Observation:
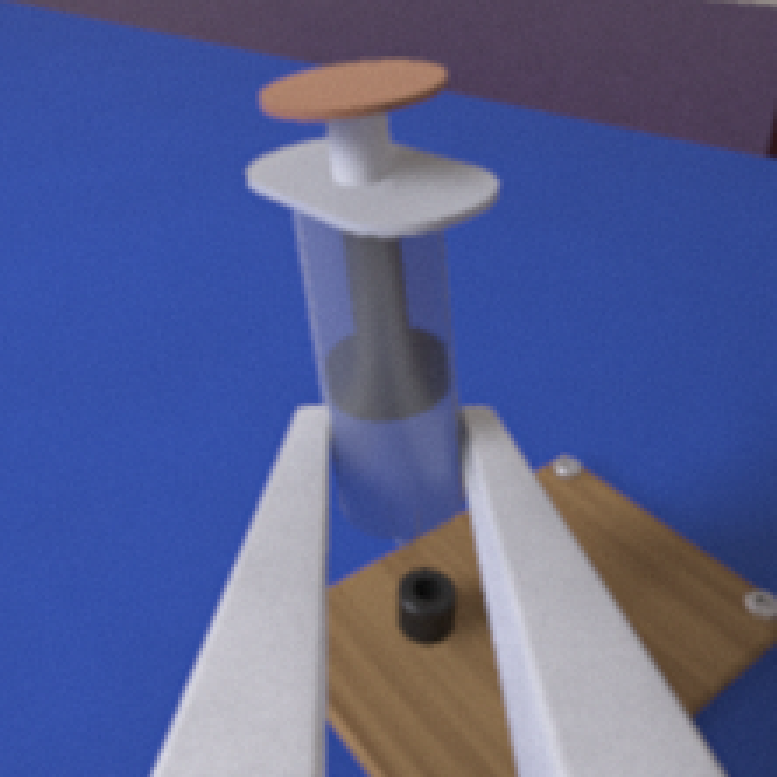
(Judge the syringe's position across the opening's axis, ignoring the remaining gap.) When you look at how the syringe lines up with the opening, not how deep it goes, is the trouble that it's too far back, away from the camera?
No
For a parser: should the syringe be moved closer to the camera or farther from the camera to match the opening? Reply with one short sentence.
It should be moved farther from the camera.
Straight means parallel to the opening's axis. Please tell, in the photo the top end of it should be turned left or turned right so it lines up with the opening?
right
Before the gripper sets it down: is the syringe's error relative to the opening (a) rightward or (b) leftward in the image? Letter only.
b
